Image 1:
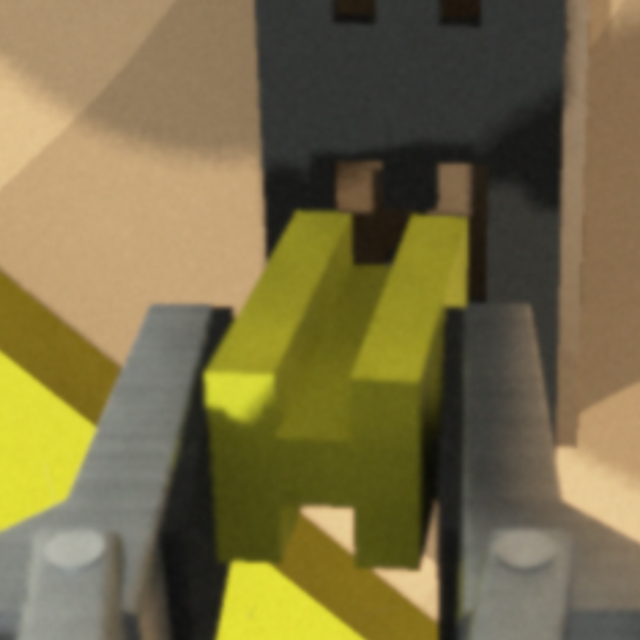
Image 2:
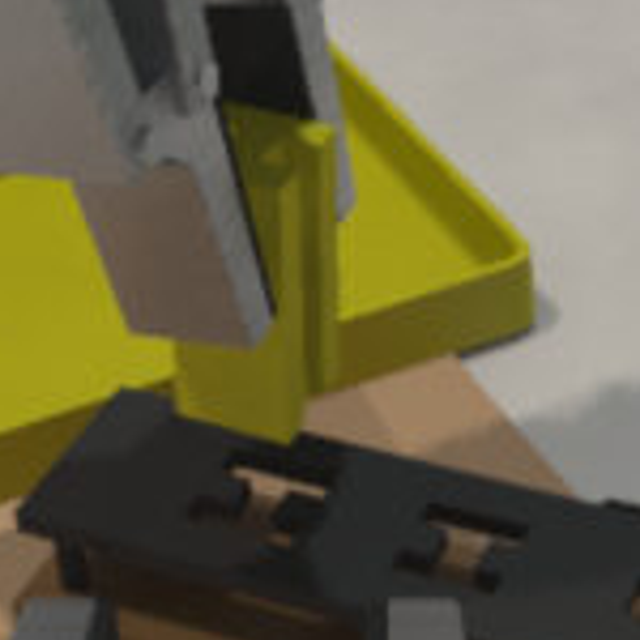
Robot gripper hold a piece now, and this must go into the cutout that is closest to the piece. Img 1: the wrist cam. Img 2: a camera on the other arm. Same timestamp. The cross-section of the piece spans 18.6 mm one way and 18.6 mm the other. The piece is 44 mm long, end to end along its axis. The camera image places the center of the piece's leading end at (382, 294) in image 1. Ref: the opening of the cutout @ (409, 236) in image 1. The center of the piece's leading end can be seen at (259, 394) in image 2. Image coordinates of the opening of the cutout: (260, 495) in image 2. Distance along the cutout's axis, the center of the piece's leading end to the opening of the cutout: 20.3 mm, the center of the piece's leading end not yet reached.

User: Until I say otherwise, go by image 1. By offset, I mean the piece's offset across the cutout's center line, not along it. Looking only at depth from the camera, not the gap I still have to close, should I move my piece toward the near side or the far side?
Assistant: Toward the far side.
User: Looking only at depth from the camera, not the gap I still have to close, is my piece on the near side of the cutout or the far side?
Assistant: It's on the near side.
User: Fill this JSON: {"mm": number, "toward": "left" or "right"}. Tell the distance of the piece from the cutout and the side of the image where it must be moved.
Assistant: {"mm": 1.0, "toward": "right"}
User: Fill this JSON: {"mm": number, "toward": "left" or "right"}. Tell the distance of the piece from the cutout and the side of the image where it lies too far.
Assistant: {"mm": 1.0, "toward": "left"}
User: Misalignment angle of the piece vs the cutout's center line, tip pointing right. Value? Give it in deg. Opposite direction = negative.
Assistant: +1.2
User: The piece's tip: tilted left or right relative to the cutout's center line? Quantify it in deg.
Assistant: Right, 1.2°
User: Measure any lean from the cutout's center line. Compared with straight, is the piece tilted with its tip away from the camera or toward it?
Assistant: It's tilted with its tip away from the camera.
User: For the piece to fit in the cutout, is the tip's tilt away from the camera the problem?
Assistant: Yes
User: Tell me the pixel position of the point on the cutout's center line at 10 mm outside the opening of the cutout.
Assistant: (399, 268)
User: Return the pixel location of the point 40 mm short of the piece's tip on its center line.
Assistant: (321, 454)
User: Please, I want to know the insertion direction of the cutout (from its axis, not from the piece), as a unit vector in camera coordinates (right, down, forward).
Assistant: [0.07, -0.40, 0.91]
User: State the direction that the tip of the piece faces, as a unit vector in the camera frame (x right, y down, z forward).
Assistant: [0.09, -0.36, 0.93]
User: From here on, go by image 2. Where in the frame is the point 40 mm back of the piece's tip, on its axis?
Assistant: (249, 167)
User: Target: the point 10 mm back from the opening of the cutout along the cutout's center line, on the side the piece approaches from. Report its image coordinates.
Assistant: (256, 447)
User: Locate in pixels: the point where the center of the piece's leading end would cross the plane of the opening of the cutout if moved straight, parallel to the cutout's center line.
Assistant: (268, 494)
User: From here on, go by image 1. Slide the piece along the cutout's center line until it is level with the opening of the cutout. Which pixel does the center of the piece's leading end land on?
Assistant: (404, 227)
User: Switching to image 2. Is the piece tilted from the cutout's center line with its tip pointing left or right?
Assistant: Left
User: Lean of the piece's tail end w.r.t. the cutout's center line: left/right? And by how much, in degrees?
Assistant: Right, 2.0°
